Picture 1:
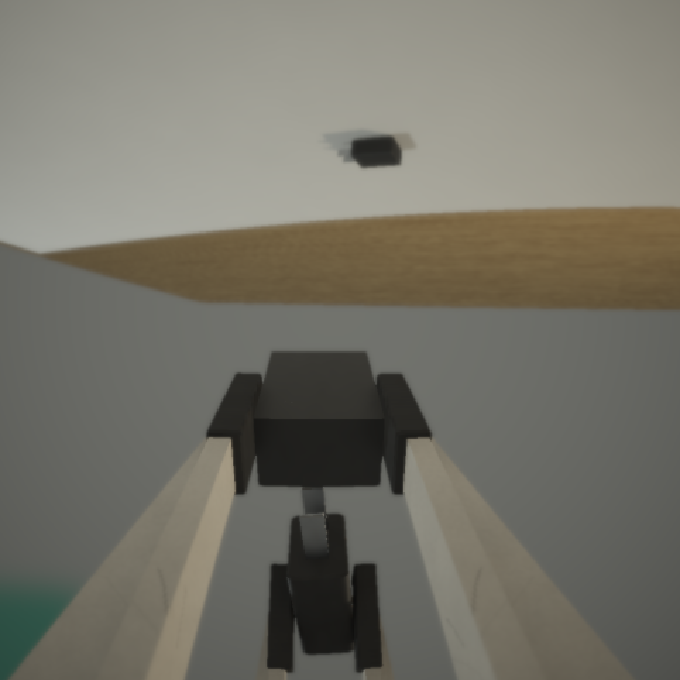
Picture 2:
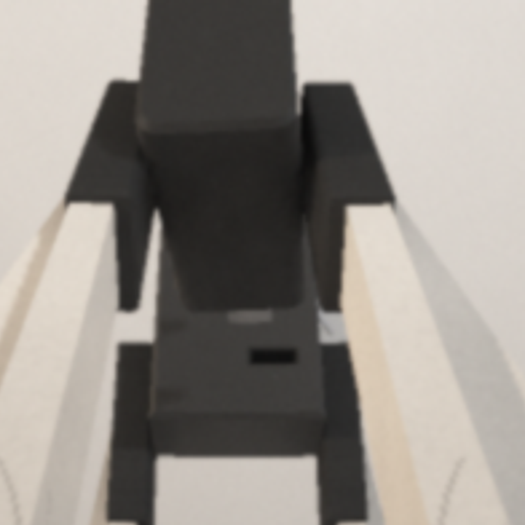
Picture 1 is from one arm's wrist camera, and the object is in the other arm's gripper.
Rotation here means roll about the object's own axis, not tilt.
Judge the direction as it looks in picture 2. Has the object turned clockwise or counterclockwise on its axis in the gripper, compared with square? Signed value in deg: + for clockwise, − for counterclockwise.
0.0
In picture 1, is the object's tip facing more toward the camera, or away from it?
Toward
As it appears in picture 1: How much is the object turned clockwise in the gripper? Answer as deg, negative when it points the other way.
0.0
